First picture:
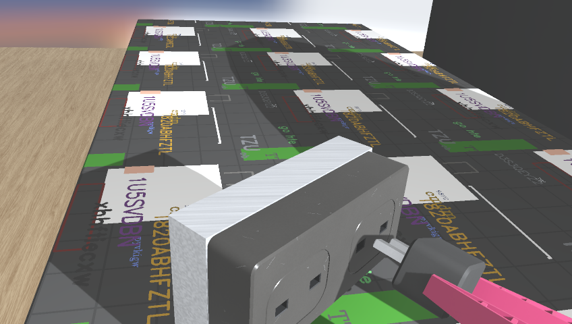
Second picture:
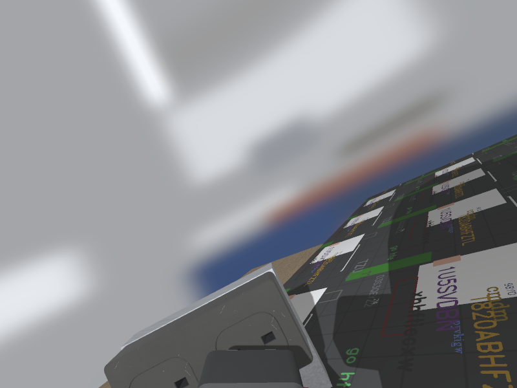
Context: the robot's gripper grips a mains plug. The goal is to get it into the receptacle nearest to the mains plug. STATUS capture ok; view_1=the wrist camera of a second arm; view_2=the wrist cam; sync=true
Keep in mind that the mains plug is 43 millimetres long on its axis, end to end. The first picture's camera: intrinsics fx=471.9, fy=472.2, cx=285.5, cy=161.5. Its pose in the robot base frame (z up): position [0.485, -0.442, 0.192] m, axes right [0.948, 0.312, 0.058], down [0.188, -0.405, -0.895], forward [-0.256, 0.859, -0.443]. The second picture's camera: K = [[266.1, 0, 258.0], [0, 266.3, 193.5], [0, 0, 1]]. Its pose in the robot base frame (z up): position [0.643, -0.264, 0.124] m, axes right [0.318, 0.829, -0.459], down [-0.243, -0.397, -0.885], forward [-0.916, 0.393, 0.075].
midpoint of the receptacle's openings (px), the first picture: [372, 236]
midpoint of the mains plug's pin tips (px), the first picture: [384, 241]
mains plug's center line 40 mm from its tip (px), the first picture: [460, 286]
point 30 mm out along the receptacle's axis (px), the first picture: [428, 263]
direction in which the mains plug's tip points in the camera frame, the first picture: [-0.75, -0.41, 0.52]
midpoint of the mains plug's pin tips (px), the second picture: [251, 352]
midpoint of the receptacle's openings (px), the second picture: [252, 346]
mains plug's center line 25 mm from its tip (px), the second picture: [250, 383]
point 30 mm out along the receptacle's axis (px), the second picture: [249, 377]
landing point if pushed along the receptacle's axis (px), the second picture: [251, 346]
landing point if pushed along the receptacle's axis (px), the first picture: [372, 236]
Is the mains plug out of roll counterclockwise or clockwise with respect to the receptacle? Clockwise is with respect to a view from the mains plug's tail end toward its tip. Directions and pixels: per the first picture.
clockwise
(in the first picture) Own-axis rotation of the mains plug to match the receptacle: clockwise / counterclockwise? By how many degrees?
counterclockwise, 27 deg
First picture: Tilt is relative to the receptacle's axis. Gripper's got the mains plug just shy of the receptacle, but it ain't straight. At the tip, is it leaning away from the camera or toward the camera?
Toward
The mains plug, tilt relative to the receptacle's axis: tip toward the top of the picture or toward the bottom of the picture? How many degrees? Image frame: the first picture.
up, 4 deg
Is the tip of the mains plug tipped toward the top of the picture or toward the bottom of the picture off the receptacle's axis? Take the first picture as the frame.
up
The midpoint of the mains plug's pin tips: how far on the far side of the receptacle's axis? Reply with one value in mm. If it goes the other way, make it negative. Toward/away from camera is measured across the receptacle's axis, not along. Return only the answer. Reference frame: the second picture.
0.0
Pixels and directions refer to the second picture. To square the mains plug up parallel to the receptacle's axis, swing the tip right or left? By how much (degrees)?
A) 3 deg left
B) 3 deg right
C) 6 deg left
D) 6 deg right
B
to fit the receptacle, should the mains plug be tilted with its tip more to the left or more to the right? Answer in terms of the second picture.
right
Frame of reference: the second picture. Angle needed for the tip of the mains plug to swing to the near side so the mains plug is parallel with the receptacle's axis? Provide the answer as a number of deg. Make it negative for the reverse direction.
-5
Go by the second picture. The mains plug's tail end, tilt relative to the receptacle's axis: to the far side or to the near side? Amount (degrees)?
far side, 5 deg
